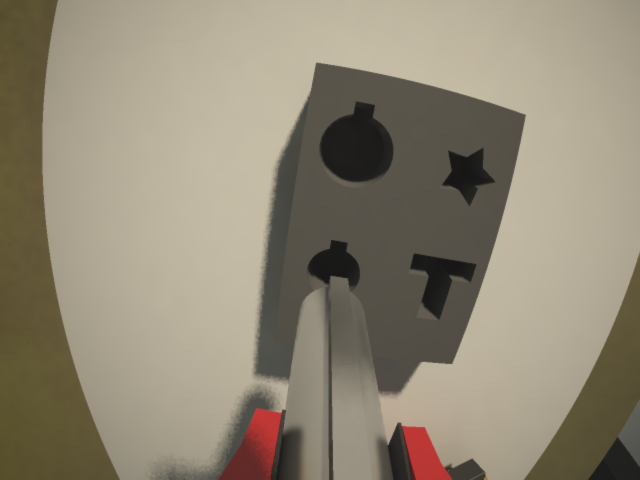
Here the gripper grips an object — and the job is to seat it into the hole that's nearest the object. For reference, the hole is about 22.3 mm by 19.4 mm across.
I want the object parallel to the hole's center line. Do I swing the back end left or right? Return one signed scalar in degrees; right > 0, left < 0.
-1
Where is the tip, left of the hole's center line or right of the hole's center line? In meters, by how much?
0.0004 m left
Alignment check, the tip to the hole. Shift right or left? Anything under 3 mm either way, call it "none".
none
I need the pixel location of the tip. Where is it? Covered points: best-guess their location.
(331, 313)
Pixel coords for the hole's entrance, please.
(333, 274)
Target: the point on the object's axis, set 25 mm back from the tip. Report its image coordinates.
(332, 368)
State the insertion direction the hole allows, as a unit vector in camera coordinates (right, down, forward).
[0.00, -0.31, 0.95]
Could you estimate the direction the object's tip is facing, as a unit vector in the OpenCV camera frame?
[-0.02, -0.31, 0.95]
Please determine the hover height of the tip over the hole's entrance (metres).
0.0295
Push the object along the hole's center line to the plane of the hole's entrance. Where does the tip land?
(332, 273)
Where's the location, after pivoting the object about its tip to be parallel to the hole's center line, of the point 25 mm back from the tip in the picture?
(330, 367)
